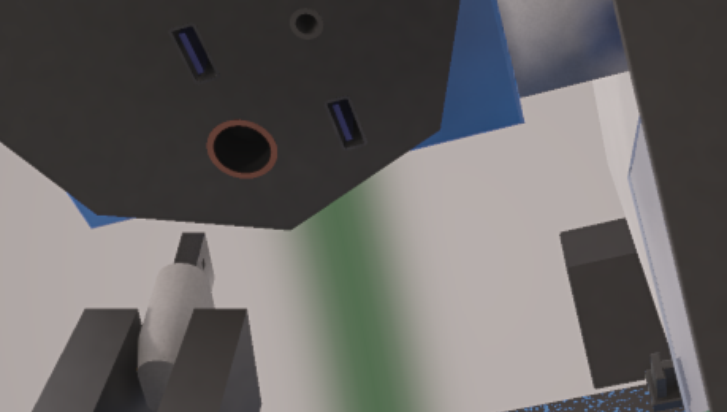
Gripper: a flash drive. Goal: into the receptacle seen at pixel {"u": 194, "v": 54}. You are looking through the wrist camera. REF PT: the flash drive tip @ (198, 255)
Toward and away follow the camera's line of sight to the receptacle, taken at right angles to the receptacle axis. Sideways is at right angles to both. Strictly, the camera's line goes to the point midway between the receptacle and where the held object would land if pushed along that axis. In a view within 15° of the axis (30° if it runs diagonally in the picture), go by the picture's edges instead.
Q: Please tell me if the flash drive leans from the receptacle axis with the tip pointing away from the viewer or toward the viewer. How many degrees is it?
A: 0 degrees
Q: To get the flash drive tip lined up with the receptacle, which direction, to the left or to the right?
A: Left
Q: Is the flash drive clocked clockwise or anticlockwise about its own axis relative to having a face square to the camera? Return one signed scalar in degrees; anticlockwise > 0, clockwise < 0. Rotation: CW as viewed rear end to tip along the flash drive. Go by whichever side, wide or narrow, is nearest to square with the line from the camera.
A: 20
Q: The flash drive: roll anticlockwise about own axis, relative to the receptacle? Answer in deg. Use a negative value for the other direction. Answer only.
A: -15
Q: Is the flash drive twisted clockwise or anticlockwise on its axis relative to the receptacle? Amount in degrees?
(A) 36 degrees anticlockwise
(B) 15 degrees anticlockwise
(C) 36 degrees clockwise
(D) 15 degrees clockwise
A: D
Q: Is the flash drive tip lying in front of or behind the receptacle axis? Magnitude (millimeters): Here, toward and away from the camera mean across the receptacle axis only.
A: 19 mm behind
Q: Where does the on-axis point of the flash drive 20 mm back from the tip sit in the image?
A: (180, 327)
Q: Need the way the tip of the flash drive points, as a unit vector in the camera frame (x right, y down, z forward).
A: [-0.03, -0.66, 0.75]
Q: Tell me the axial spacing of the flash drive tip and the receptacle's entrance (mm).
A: 40
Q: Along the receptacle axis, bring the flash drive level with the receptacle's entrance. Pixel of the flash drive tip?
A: (228, 141)
